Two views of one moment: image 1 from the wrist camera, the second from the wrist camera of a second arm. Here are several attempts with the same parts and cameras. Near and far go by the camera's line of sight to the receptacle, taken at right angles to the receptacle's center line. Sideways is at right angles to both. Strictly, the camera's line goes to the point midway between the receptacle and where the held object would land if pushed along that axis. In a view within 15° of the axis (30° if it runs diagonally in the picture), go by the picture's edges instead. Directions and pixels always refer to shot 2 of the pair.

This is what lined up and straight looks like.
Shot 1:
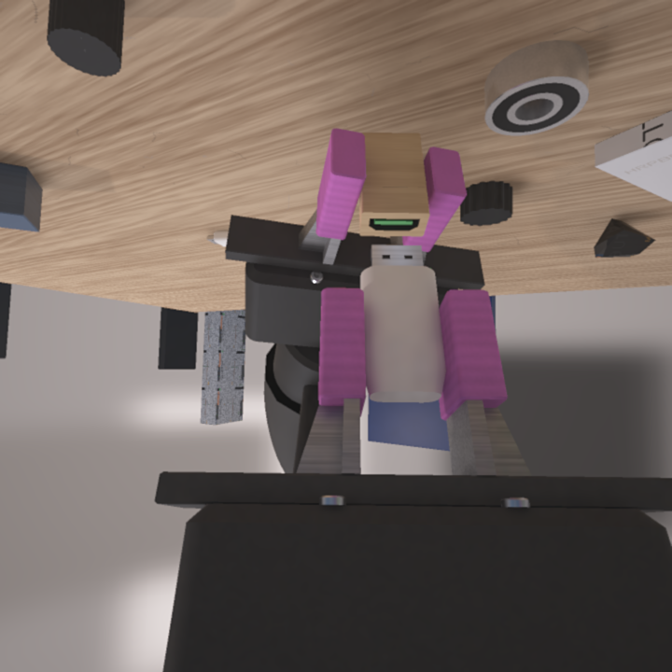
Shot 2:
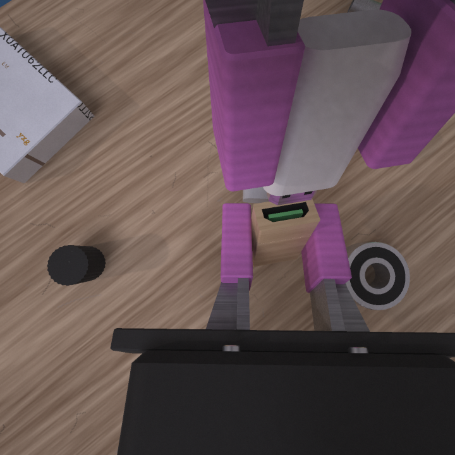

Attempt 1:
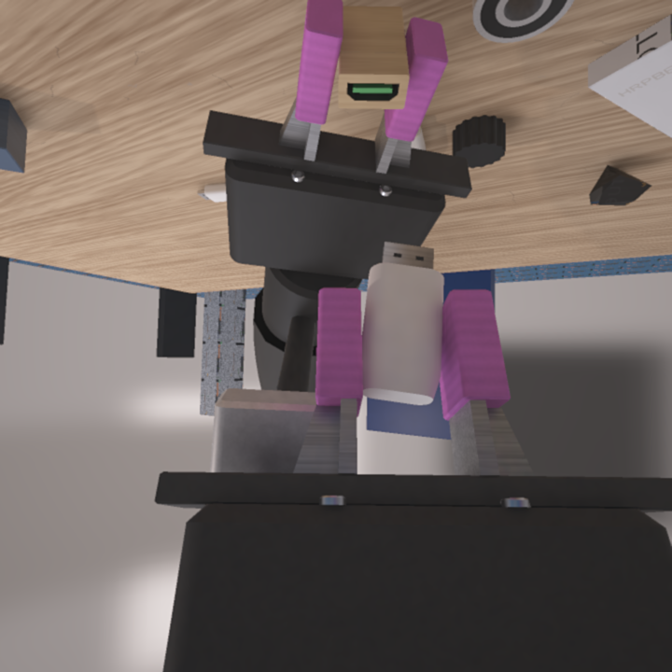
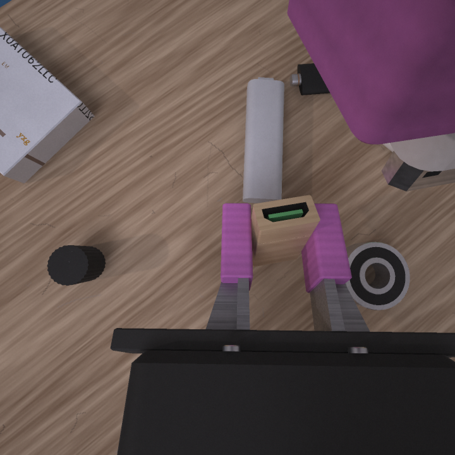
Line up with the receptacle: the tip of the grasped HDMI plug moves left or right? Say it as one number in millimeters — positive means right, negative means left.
-21.0
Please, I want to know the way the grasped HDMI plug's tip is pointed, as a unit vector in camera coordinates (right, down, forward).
[0.13, 0.42, 0.90]

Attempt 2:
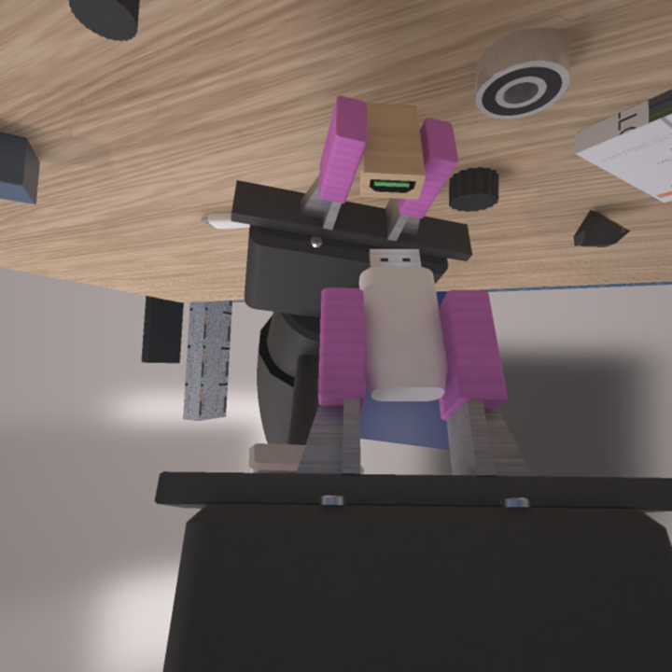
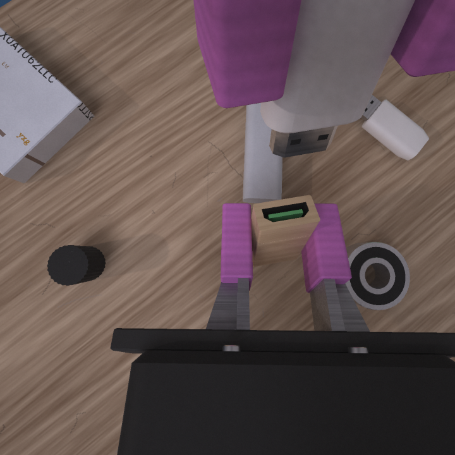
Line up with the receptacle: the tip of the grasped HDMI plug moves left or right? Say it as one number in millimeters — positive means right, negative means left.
1.6
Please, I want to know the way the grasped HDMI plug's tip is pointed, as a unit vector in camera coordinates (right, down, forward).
[0.02, 0.53, 0.85]

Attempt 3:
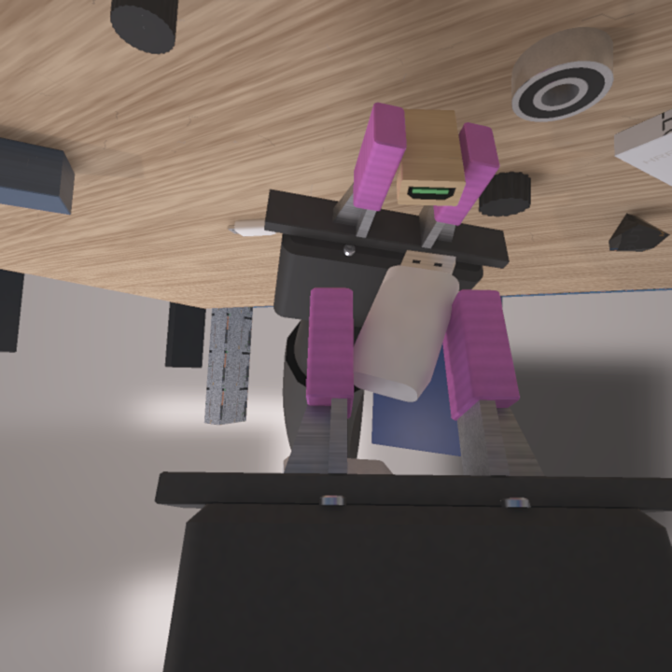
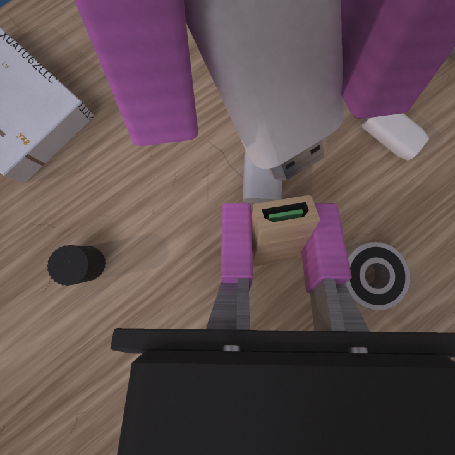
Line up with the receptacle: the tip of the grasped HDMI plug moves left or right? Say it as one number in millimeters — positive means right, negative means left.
0.7
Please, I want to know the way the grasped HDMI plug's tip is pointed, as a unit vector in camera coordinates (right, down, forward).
[0.37, 0.44, 0.82]

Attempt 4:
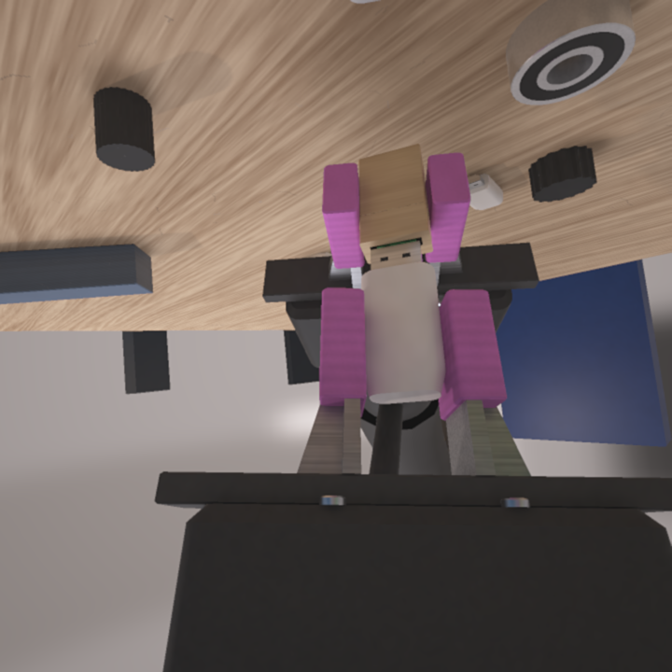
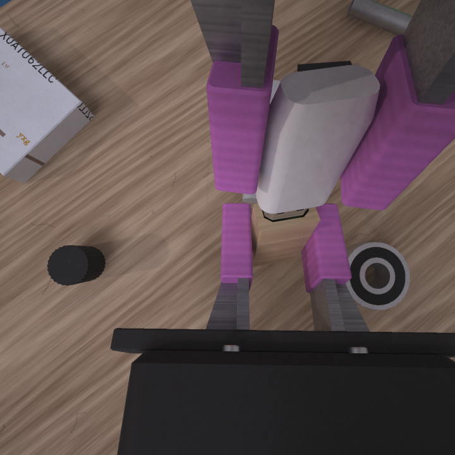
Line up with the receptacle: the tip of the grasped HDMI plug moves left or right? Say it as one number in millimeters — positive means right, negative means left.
0.2
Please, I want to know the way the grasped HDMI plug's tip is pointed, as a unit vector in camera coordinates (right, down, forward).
[0.02, 0.45, 0.89]
